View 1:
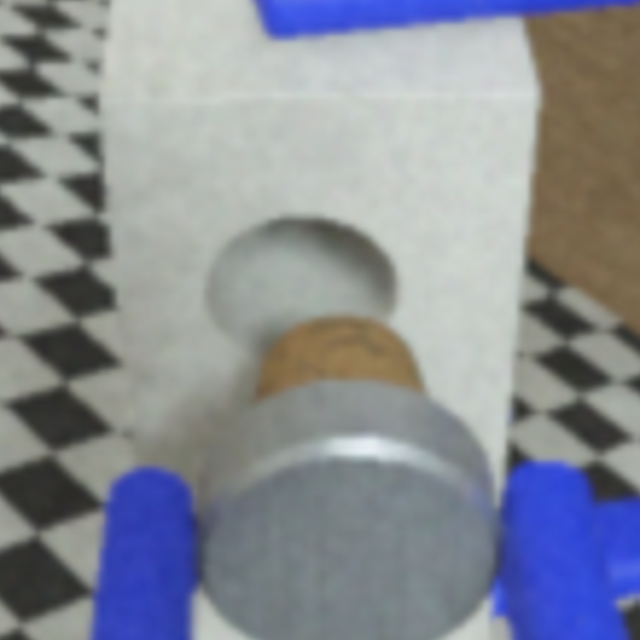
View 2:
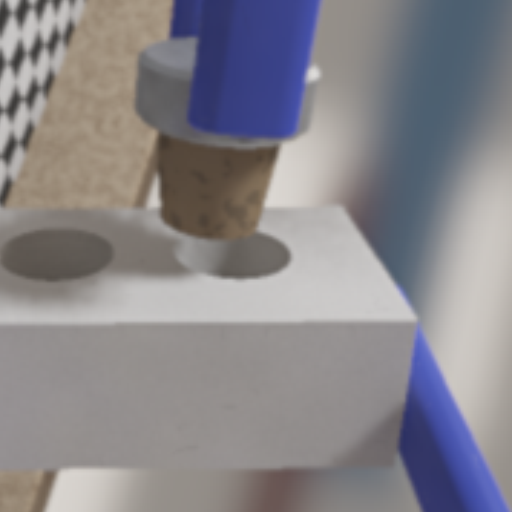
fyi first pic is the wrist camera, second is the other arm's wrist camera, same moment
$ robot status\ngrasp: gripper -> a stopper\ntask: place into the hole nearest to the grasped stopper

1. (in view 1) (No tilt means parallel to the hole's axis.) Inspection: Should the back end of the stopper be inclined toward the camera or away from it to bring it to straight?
The back end should be inclined 3.8° away from the camera.
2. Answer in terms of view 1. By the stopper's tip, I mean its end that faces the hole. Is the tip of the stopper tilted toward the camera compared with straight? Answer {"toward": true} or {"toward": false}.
{"toward": false}
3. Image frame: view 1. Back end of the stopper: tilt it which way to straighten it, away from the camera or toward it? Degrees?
Away from the camera, 3.8°
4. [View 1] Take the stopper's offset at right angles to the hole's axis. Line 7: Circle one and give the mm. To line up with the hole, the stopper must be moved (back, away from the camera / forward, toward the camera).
Forward, toward the camera, 5 mm
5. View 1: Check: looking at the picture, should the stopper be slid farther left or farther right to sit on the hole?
Farther left
